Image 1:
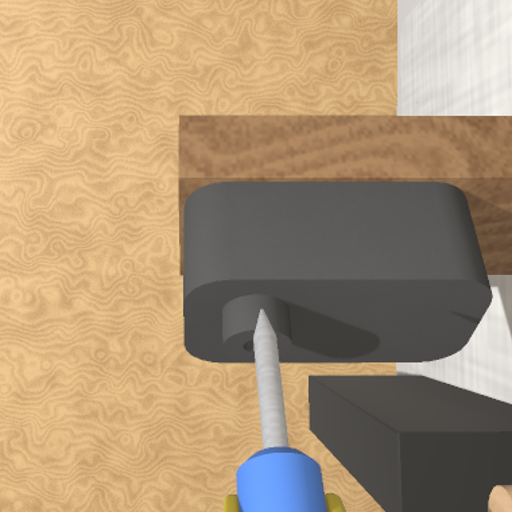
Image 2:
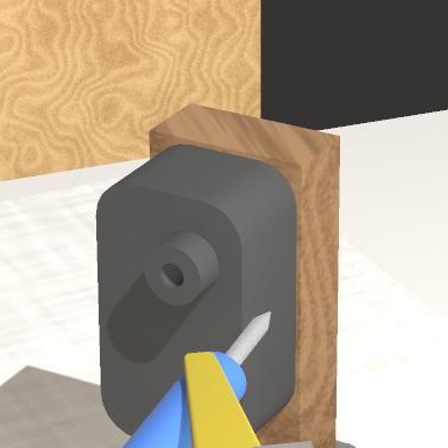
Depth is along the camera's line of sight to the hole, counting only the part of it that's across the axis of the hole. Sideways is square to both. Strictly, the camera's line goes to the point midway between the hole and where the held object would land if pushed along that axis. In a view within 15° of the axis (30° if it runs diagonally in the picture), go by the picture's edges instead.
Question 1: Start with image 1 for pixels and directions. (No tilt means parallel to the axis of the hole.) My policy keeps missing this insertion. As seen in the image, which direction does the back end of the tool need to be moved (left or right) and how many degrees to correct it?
Left, 2 degrees
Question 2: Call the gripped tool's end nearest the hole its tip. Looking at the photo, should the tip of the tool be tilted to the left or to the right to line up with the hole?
To the right.
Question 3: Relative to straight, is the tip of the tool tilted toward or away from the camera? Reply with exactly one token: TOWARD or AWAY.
AWAY
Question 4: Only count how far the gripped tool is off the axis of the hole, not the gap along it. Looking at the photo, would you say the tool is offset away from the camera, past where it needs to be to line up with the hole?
No
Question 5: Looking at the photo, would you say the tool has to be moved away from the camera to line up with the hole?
Yes
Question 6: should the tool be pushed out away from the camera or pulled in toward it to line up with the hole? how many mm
pushed out away from the camera, 29.3 mm
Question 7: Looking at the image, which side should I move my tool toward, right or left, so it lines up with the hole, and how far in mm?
Left, 1.3 mm
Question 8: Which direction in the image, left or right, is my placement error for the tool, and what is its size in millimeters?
Right, 1.3 mm
